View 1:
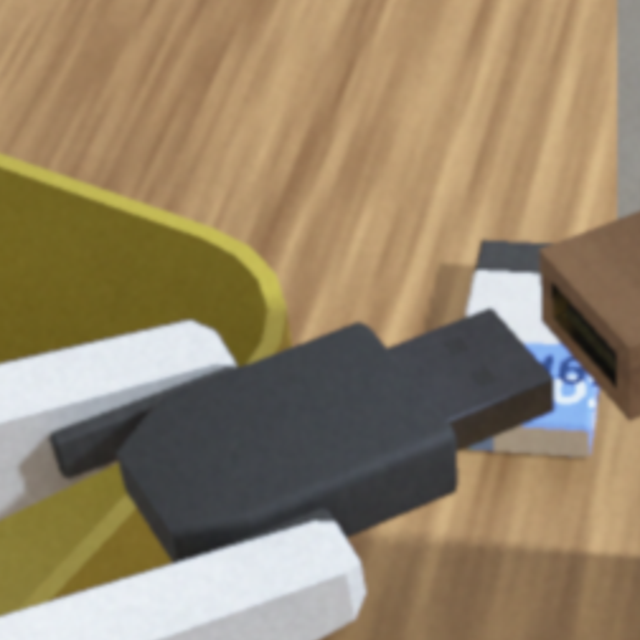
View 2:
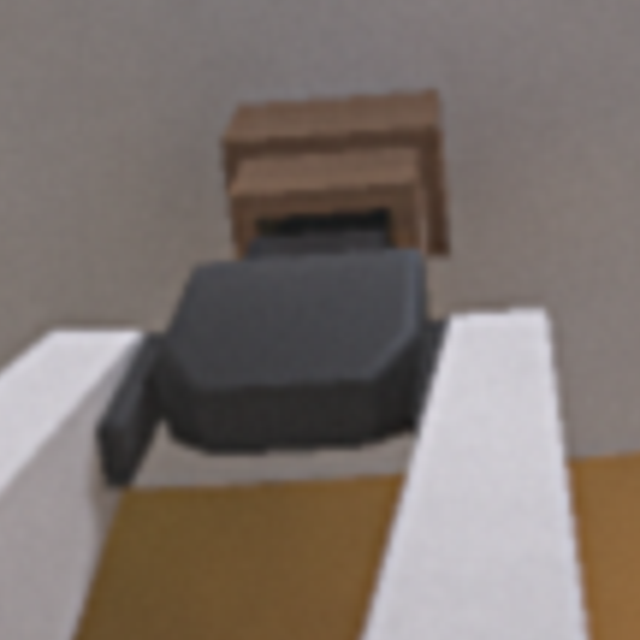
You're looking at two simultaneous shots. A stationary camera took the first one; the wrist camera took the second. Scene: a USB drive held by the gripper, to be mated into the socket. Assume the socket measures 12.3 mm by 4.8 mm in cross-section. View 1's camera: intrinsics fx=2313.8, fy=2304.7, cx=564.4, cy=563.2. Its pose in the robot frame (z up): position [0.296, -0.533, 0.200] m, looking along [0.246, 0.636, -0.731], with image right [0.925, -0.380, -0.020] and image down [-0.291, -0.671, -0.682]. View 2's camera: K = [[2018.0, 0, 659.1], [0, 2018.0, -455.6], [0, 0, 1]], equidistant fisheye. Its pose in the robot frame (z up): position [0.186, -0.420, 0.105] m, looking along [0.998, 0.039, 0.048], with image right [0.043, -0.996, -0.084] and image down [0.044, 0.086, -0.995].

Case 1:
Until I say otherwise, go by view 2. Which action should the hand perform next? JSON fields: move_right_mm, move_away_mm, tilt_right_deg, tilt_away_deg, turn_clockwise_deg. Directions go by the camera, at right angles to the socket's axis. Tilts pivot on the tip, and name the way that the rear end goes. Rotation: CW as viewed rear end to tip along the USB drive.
{"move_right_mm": 0.0, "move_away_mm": 0.1, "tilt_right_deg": 0, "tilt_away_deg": 0, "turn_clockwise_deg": 0}
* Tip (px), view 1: (523, 358)
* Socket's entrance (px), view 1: (584, 334)
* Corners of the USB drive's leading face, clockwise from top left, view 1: (491, 304), (555, 377), (556, 412), (493, 340)
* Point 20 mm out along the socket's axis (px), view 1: (397, 409)
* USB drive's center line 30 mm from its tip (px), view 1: (234, 475)
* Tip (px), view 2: (320, 258)
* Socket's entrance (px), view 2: (326, 237)
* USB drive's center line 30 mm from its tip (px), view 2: (294, 376)
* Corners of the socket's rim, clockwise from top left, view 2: (254, 216), (391, 207), (397, 258), (261, 267)
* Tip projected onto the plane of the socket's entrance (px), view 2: (325, 236)
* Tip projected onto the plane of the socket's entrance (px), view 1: (584, 334)
